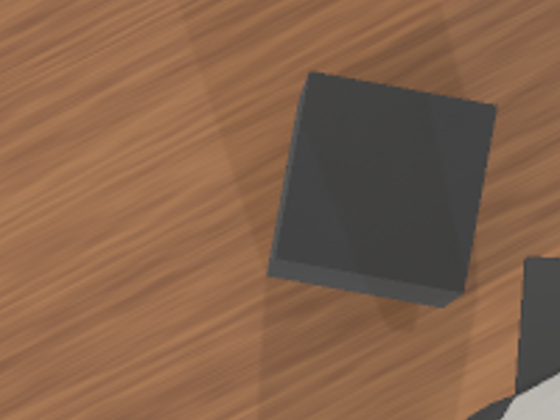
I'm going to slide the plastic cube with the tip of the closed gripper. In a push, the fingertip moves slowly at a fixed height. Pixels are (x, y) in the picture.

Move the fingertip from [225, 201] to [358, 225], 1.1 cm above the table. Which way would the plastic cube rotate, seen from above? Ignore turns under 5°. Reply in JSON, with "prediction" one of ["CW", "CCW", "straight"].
{"prediction": "CCW"}
